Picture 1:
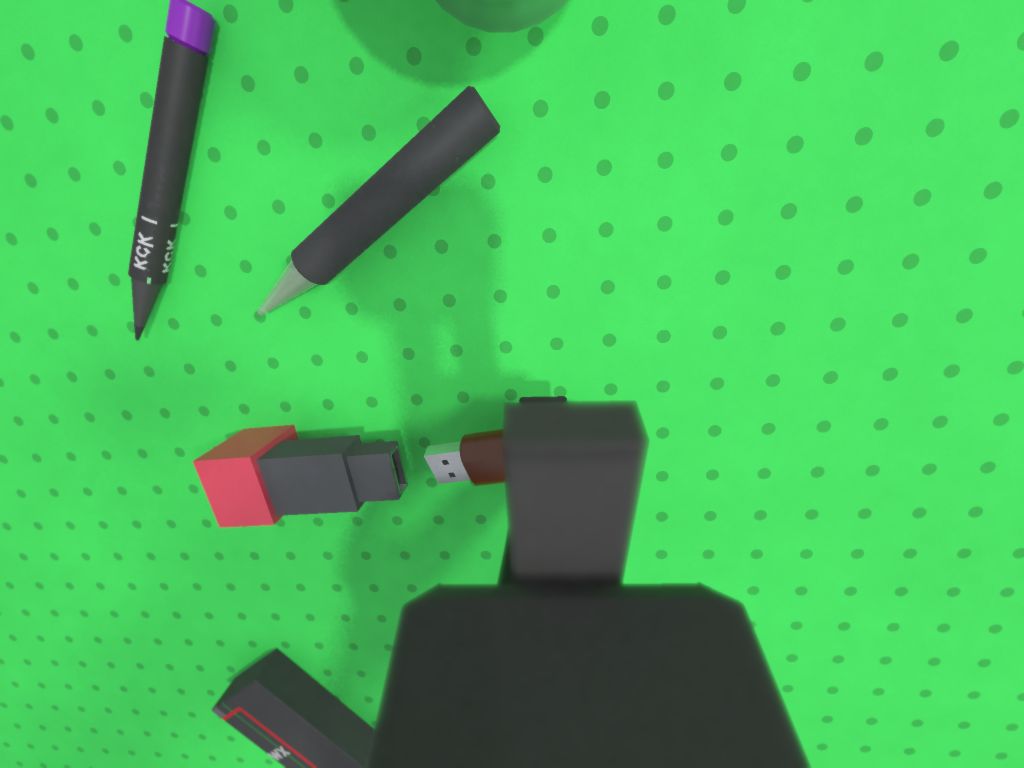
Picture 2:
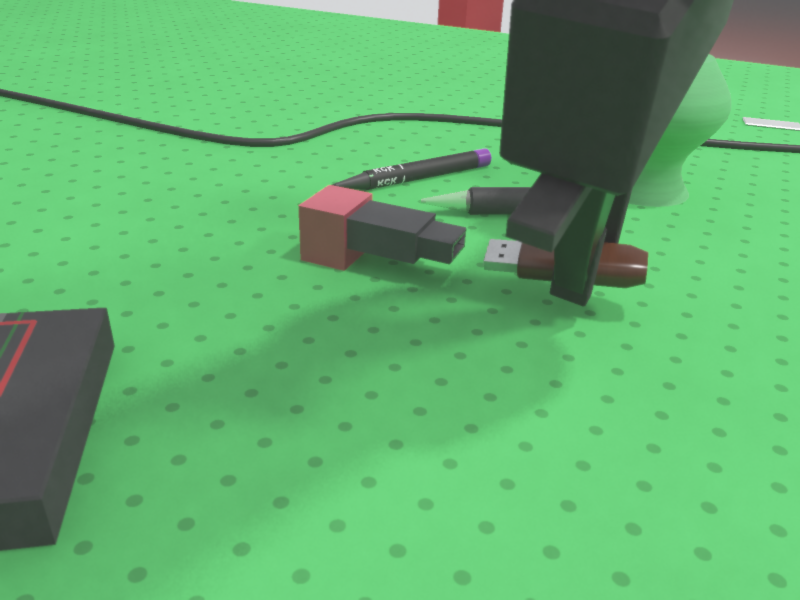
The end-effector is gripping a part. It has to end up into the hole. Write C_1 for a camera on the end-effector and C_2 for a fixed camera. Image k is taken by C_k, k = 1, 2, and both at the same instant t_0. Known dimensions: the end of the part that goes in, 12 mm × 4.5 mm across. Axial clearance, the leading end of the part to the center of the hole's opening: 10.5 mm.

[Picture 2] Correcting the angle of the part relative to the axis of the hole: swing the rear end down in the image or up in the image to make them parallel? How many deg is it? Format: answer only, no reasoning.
7° down
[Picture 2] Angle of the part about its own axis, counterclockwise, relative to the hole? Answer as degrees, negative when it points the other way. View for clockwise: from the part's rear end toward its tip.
16
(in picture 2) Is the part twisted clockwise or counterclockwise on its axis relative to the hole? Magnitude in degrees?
16° counterclockwise
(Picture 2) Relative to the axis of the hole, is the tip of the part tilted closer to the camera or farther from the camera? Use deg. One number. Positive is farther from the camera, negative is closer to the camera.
-3
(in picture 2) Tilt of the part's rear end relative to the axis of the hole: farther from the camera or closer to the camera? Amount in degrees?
3° farther
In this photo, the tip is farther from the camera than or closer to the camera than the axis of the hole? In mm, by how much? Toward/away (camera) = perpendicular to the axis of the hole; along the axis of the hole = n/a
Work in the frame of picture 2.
1 mm farther
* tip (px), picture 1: [433, 465]
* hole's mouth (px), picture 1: [398, 469]
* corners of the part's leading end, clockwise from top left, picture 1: [427, 445], [442, 473], [438, 484], [423, 456]
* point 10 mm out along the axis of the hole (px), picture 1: [430, 467]
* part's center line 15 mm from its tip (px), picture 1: [479, 459]
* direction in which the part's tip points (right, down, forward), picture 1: [-0.95, 0.16, 0.26]
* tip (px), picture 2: [486, 254]
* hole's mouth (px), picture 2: [458, 245]
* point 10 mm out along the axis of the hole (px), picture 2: [485, 251]
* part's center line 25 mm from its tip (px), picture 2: [558, 260]
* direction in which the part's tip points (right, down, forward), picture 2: [-0.95, -0.10, 0.28]
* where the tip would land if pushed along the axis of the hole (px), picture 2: [458, 248]
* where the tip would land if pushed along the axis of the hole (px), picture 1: [399, 467]
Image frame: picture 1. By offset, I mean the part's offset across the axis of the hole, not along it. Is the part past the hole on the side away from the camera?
Yes
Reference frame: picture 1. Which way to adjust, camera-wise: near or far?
Near.
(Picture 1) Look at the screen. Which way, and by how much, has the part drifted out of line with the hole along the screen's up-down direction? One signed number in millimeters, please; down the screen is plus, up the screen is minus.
-1 mm
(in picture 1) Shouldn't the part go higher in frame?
No
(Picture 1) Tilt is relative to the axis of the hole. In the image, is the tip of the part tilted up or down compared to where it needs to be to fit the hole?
down
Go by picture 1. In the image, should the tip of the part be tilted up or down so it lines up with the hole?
up
